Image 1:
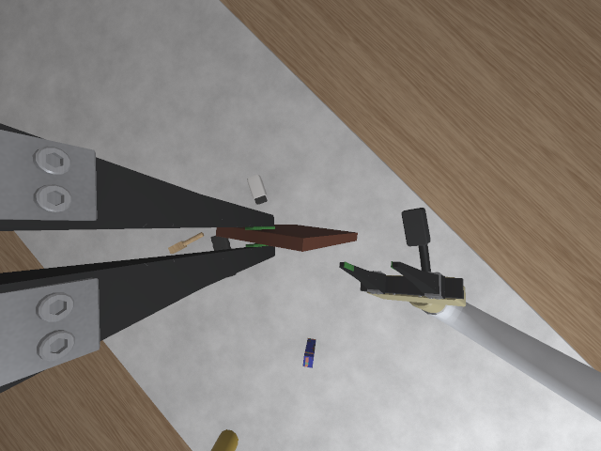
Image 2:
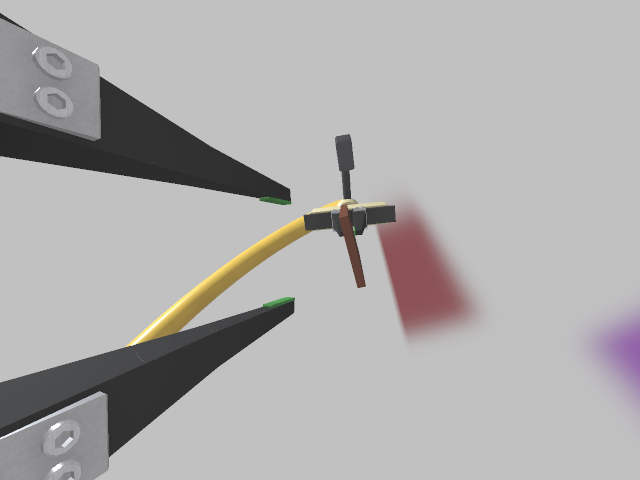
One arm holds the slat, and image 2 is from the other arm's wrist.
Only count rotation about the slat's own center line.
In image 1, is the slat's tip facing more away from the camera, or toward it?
away
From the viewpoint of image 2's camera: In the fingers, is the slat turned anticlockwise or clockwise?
anticlockwise
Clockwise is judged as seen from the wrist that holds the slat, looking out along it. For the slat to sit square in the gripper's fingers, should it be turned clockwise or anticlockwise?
anticlockwise
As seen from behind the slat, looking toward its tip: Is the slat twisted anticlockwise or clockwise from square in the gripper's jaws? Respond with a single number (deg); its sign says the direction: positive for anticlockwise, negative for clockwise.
-9
